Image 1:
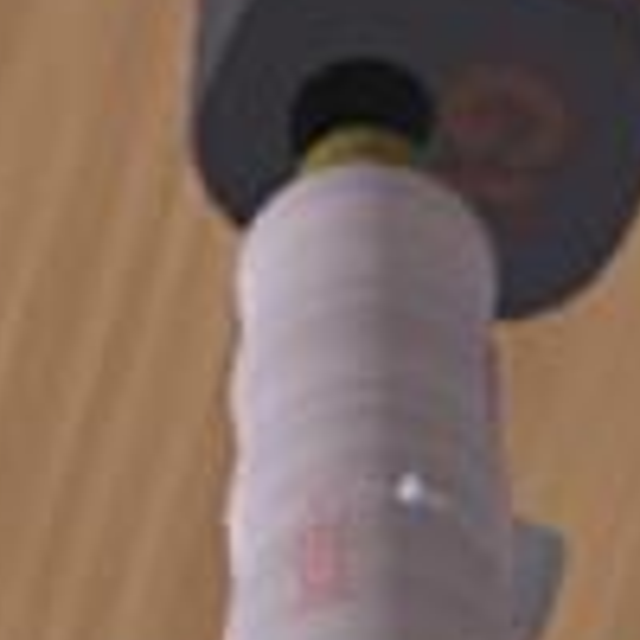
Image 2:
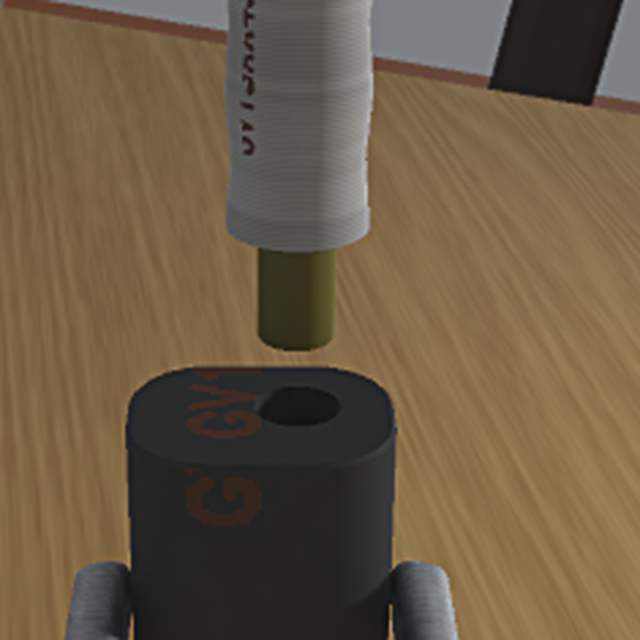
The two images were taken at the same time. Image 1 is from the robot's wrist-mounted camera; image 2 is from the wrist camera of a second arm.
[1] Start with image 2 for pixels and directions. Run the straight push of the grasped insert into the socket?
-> Yes. It's lined up and straight, so guide it straight in.
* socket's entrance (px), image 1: (363, 126)
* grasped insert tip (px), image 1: (364, 189)
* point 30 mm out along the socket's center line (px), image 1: (370, 449)
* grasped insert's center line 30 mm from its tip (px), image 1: (372, 534)
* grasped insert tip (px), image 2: (295, 335)
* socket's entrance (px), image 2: (297, 406)
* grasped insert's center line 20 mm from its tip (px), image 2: (298, 76)
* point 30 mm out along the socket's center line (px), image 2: (301, 18)
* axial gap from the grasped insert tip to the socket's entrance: 6 mm
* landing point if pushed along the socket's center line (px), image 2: (295, 404)
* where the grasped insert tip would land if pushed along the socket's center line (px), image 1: (363, 133)
